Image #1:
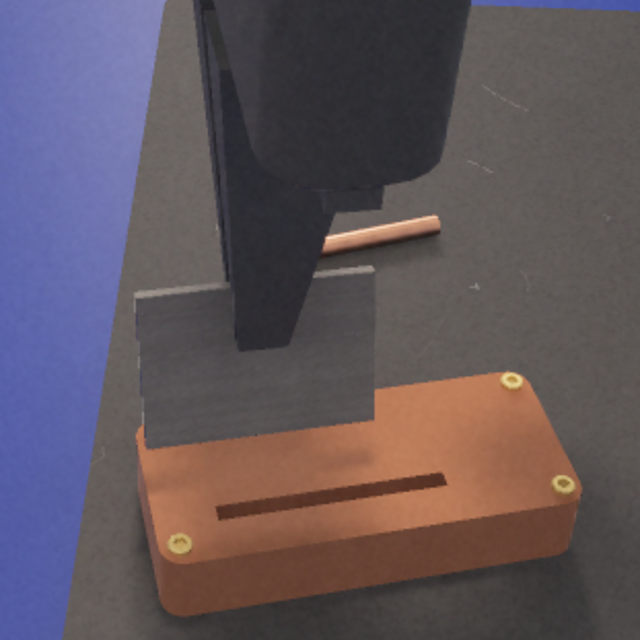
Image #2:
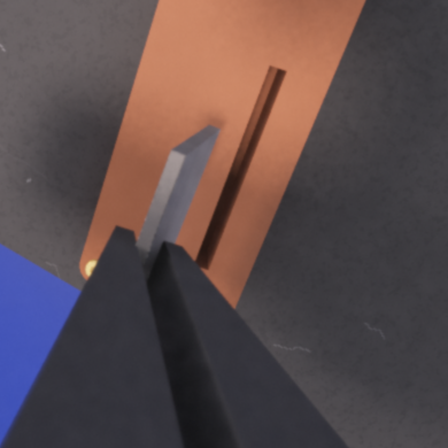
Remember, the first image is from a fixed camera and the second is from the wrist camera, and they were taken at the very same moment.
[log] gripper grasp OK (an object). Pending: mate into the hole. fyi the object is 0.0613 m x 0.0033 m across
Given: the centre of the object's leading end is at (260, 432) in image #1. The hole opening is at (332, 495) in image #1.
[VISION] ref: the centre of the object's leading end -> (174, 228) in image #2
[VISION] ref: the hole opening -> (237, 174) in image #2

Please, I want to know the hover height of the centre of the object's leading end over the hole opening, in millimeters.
14.4 mm
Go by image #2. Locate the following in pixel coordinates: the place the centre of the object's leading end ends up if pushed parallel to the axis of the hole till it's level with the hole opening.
(176, 213)
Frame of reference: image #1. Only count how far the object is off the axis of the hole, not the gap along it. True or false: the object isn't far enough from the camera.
False
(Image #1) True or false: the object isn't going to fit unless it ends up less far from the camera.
True
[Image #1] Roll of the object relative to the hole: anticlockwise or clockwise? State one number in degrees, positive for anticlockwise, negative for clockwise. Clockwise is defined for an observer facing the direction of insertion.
-2
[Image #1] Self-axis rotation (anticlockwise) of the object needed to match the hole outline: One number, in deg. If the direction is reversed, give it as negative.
+2
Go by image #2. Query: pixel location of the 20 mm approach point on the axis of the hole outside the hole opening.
(241, 192)
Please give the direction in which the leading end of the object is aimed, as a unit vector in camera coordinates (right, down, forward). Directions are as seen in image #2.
[0.30, -0.31, 0.90]
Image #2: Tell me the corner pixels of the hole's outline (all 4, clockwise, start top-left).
(269, 65), (287, 71), (208, 270), (193, 265)
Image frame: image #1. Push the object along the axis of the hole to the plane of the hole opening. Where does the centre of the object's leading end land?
(259, 469)
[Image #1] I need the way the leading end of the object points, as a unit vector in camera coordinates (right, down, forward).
[0.02, 0.89, 0.45]
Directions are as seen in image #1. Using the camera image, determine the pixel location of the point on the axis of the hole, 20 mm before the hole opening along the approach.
(336, 443)
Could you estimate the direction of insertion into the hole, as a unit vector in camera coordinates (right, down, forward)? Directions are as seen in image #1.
[-0.04, 0.79, 0.61]
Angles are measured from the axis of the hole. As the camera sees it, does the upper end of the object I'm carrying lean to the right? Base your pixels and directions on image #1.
No
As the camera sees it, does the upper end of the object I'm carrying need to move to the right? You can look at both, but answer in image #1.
Yes
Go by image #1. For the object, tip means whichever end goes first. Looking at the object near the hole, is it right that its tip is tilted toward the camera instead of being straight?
Yes
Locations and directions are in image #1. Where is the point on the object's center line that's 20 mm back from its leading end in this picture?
(258, 368)
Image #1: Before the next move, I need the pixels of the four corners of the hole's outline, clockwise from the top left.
(214, 506), (442, 471), (447, 485), (218, 520)
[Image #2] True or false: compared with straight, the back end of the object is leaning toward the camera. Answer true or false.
true
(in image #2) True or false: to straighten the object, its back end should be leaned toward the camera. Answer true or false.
false
